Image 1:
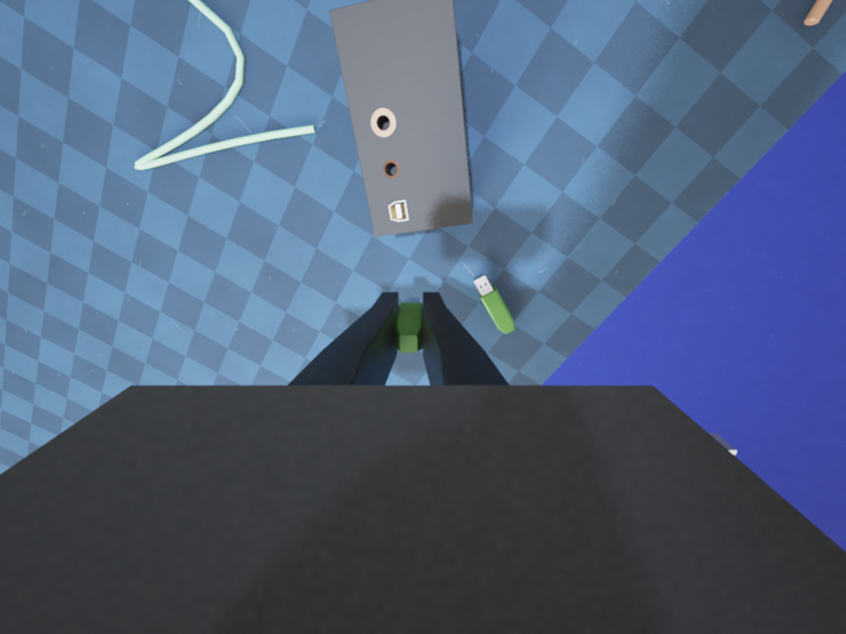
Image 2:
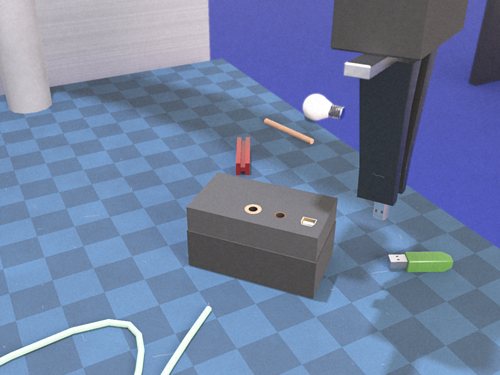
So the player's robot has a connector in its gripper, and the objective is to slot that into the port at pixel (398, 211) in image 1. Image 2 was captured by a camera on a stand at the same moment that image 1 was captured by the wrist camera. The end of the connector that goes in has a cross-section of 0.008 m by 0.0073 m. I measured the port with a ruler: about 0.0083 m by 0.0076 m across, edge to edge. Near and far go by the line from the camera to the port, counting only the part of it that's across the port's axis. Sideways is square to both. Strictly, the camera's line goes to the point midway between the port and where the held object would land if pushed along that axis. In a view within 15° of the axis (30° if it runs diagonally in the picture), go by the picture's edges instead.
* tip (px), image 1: [412, 305]
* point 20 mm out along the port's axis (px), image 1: [390, 216]
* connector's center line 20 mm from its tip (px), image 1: [410, 320]
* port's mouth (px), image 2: [308, 221]
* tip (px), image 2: [379, 217]
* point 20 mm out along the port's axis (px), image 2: [310, 195]
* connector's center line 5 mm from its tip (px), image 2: [380, 209]
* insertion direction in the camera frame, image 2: [-0.01, 0.85, 0.53]
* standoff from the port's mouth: 14.3 mm
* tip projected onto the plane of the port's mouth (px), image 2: [376, 236]
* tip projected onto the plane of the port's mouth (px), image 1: [415, 295]
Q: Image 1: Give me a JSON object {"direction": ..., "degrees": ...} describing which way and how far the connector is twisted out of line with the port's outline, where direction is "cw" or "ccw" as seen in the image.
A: {"direction": "cw", "degrees": 8.4}
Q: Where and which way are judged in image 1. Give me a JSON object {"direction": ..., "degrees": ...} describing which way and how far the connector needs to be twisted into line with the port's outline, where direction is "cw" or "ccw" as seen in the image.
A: {"direction": "ccw", "degrees": 8.4}
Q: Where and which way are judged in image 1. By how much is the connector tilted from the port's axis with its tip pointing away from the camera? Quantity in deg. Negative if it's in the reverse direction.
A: +4.8
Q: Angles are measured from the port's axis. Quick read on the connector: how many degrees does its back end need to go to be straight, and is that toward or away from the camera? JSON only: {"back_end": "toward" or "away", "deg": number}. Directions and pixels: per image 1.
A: {"back_end": "away", "deg": 4.8}
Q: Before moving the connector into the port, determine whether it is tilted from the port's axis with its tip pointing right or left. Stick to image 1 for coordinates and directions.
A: left
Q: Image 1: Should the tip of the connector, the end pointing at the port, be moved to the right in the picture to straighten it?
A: Yes
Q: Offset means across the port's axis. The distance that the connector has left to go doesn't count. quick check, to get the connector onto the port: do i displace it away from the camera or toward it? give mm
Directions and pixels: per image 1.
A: toward the camera, 32.8 mm
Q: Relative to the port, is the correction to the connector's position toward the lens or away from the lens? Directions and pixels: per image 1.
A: Toward the lens
